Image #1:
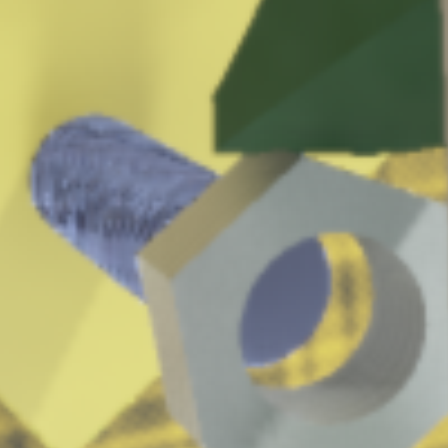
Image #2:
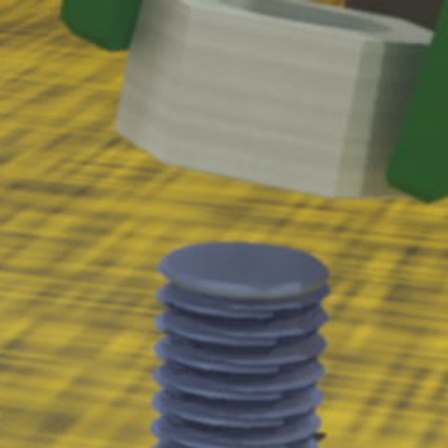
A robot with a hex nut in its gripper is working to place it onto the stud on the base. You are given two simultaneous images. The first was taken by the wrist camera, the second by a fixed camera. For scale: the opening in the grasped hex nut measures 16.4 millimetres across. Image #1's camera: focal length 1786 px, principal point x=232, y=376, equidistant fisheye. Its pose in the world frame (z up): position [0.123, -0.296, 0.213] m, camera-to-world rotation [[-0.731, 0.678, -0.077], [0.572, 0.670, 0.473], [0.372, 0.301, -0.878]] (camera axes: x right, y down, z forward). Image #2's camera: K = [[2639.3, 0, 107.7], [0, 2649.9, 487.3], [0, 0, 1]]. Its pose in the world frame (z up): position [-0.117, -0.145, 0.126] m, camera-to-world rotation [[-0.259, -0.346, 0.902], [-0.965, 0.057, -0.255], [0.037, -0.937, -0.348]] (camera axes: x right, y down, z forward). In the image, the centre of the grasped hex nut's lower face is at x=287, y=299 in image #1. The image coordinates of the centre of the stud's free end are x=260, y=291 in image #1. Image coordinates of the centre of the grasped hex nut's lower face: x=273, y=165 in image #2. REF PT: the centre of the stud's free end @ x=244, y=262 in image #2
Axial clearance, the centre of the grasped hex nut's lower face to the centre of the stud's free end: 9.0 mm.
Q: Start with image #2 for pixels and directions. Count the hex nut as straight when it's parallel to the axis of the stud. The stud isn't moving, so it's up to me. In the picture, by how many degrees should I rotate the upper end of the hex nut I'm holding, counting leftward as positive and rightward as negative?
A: 7°
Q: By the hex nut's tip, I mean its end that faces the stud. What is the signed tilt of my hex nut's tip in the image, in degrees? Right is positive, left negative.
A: -7°
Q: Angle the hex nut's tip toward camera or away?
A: away
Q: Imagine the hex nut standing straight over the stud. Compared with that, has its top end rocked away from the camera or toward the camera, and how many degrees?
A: Away from the camera, 5 degrees.
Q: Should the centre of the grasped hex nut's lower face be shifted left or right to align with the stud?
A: left
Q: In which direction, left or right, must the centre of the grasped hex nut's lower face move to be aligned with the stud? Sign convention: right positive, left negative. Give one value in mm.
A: -2.0
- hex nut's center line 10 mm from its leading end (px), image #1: x=321, y=321
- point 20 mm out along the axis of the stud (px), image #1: x=350, y=352
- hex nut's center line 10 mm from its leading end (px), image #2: x=293, y=54
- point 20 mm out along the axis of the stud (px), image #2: x=257, y=42
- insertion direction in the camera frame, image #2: [-0.04, 0.94, 0.35]
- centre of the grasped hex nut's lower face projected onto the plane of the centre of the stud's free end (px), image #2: x=267, y=262
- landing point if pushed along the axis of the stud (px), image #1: x=249, y=274
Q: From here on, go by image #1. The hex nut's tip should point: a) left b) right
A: a
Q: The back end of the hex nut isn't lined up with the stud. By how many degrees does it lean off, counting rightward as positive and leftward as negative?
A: -7°
